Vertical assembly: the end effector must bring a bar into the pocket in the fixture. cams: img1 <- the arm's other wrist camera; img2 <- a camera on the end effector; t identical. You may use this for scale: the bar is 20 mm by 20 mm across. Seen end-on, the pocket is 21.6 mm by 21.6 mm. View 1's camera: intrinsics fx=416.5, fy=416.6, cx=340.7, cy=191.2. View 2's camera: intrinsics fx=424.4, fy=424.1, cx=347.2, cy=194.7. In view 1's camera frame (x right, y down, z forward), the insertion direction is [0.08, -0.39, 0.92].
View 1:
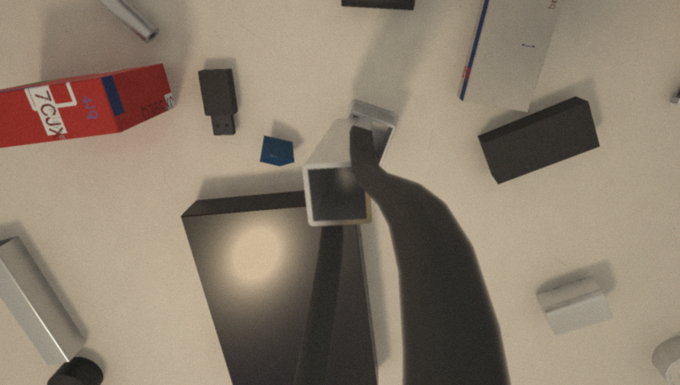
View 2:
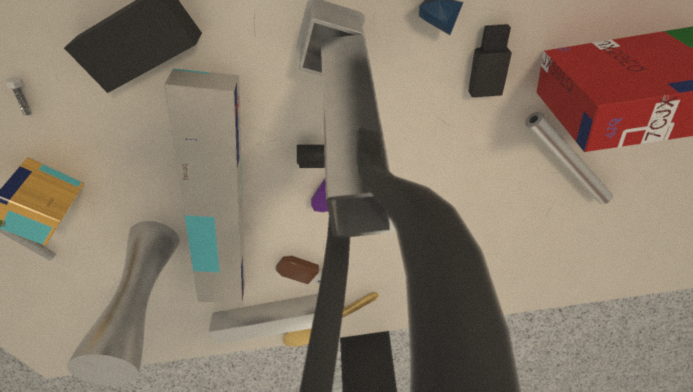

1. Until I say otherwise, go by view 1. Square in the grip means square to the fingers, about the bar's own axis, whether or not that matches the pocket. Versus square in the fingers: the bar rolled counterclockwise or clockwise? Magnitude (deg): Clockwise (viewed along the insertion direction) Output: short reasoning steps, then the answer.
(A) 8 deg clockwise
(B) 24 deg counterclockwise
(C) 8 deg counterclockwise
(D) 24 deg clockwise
Across its tip, its midline runs from [335, 138] to [373, 135]
Square in the fingers, that would run from [336, 130] to [372, 143]
So it's rolled about 24° counterclockwise
=> B
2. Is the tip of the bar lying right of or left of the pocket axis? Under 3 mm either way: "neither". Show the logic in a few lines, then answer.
Tip at [354, 136], pocket at [366, 140]
Gap along the axis ≈ 1.0 mm
Pushed straight in, it lands at [354, 136]
Its miss has a component of 12.4 px left
Scale that way ≈ 1.9 px/mm
Offset = 12.4 / 1.9 = 6.5 mm
=> Left
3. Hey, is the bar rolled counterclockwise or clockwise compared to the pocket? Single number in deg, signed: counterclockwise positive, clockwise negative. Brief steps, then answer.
Across its tip, its midline runs from [335, 138] to [373, 135]
Matched to the pocket, that would run from [336, 130] to [372, 143]
So it's rolled about 23° counterclockwise
=> +23
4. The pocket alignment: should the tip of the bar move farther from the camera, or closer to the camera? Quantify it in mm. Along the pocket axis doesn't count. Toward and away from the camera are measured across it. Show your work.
View 1: tip at [354, 136], pocket at [366, 140]
View 2: tip at [344, 57], pocket at [331, 52]
Let g be the gap along the axis, d the offset away from view 1's camera, and s the offset to the right in view 1
s ≈ -6.5 mm
In view 1 it looks -1.3 mm out along the axis: 0.28 g + 0.96 d + 0.05 s = -1.3
In view 2 it looks 2.5 mm out along the axis: 0.39 g - 0.91 d - 0.14 s = 2.5
Solving: g = 1.0 mm, d = -1.3 mm
=> Farther, 1.3 mm
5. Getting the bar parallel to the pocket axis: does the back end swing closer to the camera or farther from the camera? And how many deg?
Farther, 5 deg
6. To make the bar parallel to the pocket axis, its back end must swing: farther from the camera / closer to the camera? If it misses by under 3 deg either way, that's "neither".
Farther
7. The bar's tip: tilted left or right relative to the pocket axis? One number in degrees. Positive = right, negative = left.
+1
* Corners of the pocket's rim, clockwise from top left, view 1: [353, 114], [393, 128], [378, 165], [340, 152]
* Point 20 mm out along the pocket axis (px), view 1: [365, 152]
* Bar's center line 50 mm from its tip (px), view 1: [347, 159]
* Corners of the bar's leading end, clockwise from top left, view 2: [320, 39], [365, 34], [367, 74], [326, 78]
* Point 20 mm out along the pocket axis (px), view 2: [332, 71]
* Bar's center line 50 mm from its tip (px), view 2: [352, 123]
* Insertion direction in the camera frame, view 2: [-0.06, -0.66, 0.75]
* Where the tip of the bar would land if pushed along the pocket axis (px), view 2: [344, 56]
